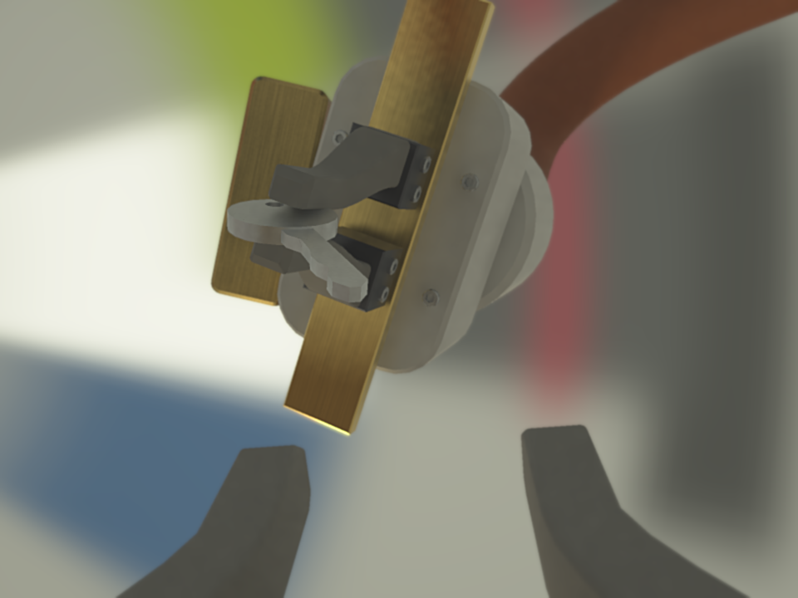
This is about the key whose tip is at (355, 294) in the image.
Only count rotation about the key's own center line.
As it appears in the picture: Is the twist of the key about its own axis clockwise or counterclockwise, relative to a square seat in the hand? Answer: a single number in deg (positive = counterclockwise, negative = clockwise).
+16
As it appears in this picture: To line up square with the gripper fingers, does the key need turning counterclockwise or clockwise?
clockwise
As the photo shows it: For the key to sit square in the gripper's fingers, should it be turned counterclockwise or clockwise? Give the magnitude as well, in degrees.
clockwise, 16 degrees
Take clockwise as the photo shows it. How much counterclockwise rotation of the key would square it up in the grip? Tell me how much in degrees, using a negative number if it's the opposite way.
-16
